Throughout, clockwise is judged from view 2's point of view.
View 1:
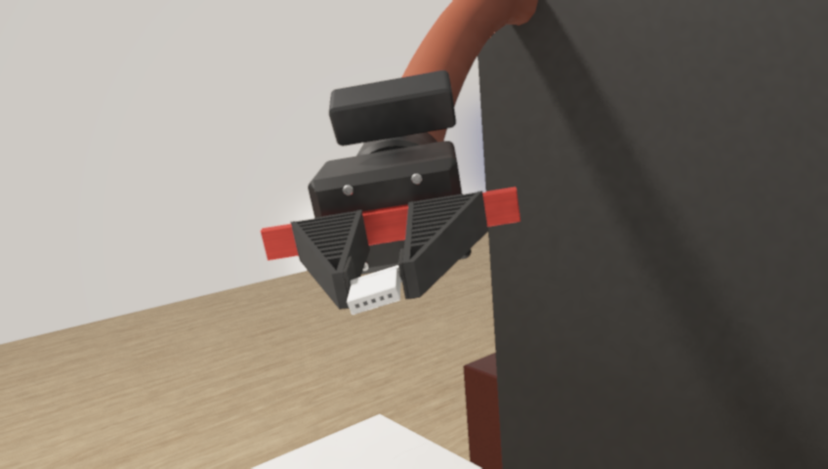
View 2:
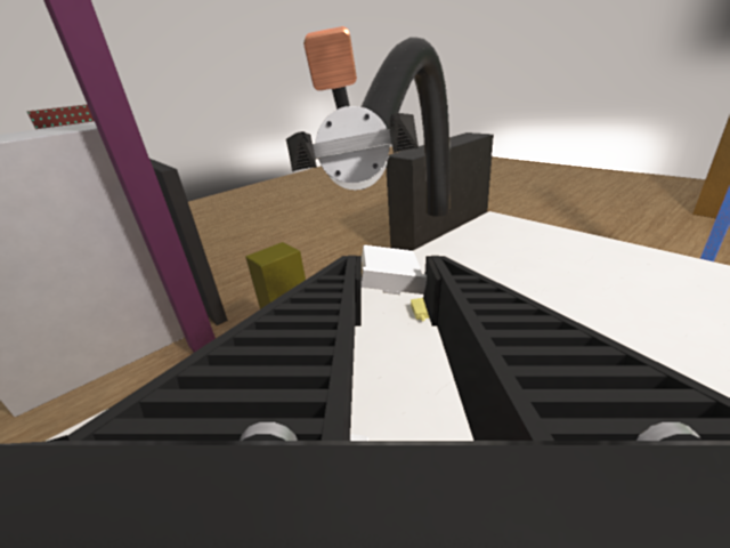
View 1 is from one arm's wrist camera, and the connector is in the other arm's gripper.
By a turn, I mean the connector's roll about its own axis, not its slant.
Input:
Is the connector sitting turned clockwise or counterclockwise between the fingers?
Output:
clockwise
